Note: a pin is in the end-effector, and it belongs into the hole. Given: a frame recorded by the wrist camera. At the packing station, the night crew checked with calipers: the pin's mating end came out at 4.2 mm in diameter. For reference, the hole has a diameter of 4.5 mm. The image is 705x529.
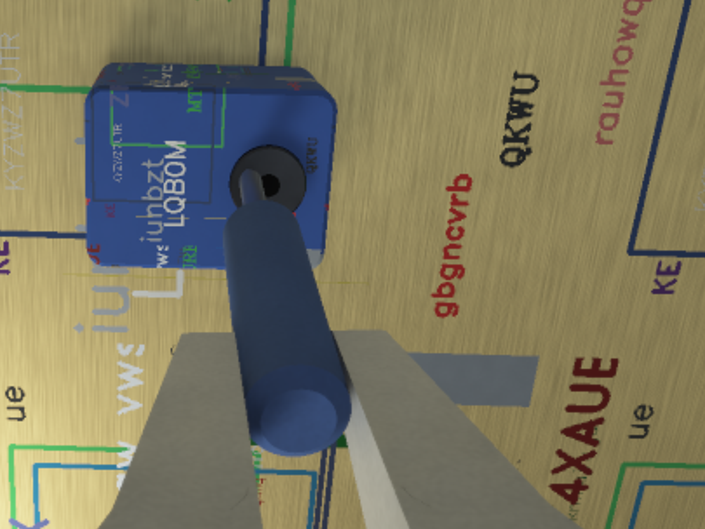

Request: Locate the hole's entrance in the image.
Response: [268, 185]
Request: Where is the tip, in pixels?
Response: [247, 170]
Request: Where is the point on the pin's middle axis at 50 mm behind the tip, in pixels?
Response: [270, 280]
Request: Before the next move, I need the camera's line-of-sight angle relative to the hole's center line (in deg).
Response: 14°
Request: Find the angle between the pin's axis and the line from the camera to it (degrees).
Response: 19°
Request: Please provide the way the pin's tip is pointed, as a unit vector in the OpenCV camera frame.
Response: [0.00, -0.50, 0.86]
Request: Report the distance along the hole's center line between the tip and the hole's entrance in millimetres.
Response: Unclear when looking along the axis: roughly 0 to 13 mm. A side view would settle it.
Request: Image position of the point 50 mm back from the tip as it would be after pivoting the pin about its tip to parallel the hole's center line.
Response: [270, 246]
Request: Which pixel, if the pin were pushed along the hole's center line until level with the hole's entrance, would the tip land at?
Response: [247, 169]
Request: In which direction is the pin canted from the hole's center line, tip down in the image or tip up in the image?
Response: Up
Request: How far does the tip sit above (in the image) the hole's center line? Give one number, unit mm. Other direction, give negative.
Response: 3
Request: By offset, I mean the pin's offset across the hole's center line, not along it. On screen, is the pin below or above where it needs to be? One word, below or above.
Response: above
